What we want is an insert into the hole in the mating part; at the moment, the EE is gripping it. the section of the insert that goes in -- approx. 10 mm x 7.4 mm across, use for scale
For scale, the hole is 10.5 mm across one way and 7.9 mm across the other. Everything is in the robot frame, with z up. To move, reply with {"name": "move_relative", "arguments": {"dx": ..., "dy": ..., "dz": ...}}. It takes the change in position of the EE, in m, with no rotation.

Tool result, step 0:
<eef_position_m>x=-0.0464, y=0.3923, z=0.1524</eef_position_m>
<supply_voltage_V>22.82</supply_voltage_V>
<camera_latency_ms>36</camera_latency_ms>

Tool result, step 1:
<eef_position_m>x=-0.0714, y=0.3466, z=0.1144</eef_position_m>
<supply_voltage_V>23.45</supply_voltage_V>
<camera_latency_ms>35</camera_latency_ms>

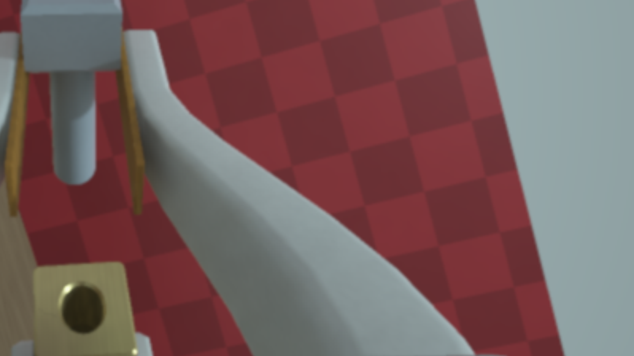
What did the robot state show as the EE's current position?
x=-0.0714, y=0.3466, z=0.1144
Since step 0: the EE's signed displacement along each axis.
x=-0.0250, y=-0.0457, z=-0.0380
